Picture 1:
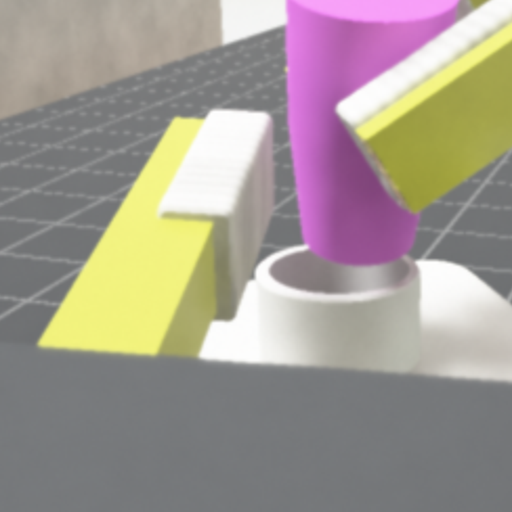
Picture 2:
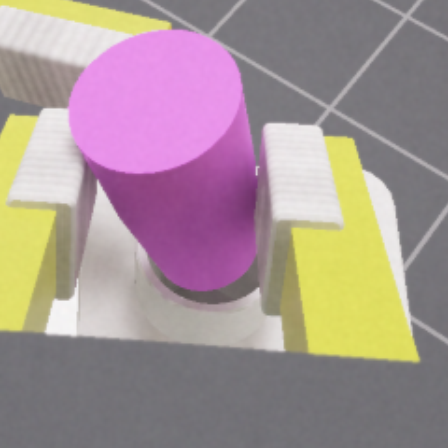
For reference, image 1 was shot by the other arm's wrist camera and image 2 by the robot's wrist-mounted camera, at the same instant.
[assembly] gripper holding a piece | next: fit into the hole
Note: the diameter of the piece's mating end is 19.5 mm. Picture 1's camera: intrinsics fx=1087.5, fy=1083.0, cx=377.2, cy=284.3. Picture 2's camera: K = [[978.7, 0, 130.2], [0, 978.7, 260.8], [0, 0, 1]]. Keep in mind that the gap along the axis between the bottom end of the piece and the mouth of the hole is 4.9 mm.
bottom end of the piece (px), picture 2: [206, 244]
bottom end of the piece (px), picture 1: [358, 235]

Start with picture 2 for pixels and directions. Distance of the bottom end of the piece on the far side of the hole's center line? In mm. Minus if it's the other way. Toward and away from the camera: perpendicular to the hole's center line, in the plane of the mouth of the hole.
-2.7
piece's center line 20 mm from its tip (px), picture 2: [178, 168]
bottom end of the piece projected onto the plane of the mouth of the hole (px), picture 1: [358, 269]
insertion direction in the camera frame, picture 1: [0.00, 0.93, 0.36]
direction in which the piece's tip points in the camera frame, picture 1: [-0.06, 0.82, 0.57]
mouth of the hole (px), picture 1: [338, 268]

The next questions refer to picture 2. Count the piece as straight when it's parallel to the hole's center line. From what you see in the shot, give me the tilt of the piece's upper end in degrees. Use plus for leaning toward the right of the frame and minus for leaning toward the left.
-14°

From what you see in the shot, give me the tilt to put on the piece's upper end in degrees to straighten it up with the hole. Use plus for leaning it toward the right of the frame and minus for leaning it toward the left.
14°
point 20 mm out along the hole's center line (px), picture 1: [337, 127]
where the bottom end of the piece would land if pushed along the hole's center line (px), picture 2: [204, 259]
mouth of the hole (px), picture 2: [211, 245]
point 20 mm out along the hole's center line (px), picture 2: [221, 174]
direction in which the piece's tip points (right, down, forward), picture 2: [0.24, 0.47, 0.85]
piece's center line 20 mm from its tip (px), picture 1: [365, 102]

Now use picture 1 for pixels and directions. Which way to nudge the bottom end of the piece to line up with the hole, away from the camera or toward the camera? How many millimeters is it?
0.3 mm away

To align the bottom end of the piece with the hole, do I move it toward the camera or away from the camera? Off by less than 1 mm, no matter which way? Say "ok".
ok

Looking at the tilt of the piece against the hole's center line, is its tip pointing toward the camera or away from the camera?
away

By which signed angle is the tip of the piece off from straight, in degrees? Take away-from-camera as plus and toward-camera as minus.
+14°
